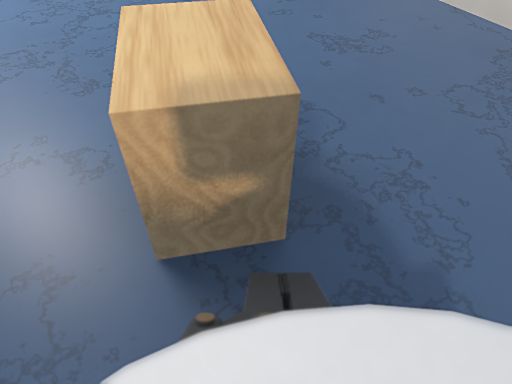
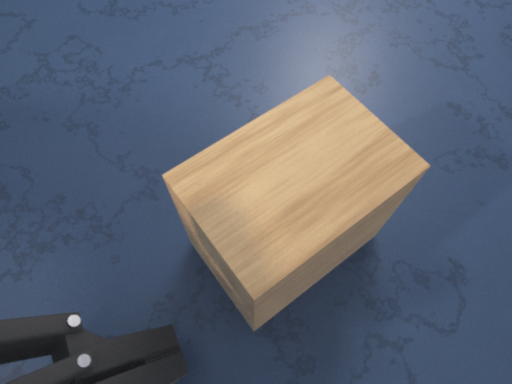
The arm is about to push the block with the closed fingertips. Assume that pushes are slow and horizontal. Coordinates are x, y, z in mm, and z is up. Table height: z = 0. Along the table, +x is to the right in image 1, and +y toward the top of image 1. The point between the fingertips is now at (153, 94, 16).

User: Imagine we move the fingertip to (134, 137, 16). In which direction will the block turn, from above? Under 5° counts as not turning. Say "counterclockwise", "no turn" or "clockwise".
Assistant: no turn

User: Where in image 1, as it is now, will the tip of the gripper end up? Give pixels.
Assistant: (231, 208)
